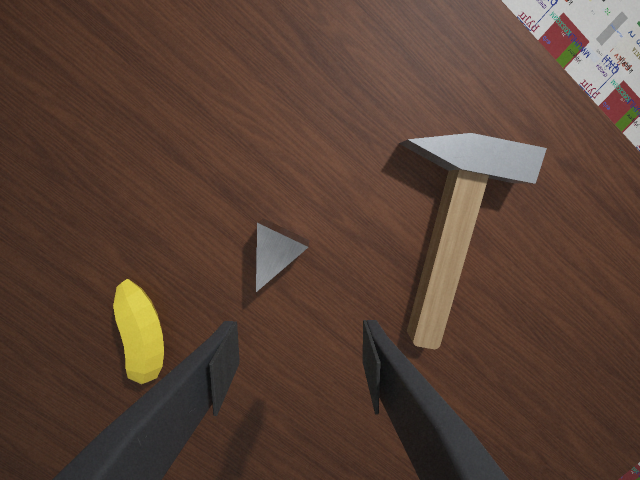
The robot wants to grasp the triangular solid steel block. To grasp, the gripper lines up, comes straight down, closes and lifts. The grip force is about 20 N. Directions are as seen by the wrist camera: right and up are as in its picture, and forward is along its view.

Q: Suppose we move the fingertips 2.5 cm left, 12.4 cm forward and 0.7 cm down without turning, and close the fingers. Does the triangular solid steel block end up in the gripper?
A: No.
